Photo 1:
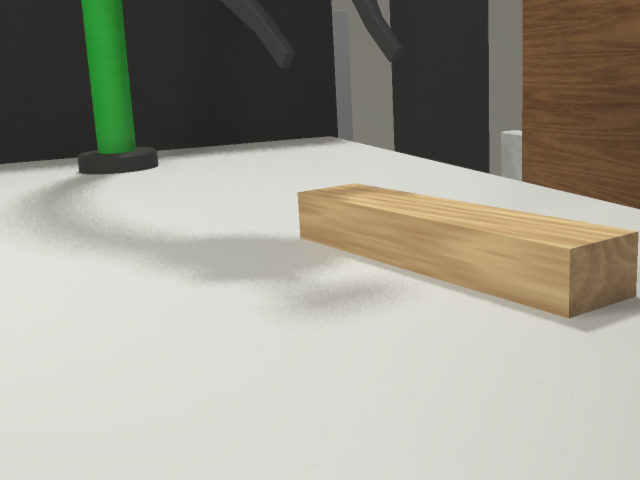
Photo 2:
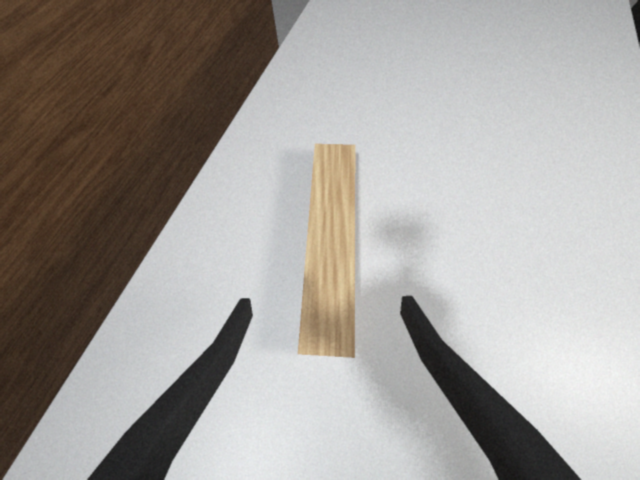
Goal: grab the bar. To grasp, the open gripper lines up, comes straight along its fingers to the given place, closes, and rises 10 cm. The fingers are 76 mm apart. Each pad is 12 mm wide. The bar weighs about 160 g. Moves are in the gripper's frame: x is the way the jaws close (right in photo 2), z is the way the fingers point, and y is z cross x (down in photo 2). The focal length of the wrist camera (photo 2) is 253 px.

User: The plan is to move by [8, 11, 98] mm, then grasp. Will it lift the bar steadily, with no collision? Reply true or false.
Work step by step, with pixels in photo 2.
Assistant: Open fingertips: [291, 248] and [377, 247]
Their height above the table: 32 mm
Way in: clear.
The fingers overlap it by 2 mm from their tips.
Width at the pads: 43 mm
Once gripped, the pads press on it head-on.
Weight: about 160 g
Center of mass: [331, 237]
The pads can hold that.
Answer: true

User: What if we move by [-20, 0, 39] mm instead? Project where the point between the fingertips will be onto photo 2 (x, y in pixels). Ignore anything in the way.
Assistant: [295, 270]

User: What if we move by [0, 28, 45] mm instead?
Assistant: [326, 300]

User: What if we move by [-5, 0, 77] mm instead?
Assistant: [318, 246]

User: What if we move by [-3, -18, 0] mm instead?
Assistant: [318, 276]

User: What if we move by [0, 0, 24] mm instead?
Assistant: [325, 281]

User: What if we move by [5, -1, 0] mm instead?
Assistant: [334, 304]

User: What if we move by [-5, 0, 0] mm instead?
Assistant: [315, 306]

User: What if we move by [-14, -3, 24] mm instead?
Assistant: [302, 277]
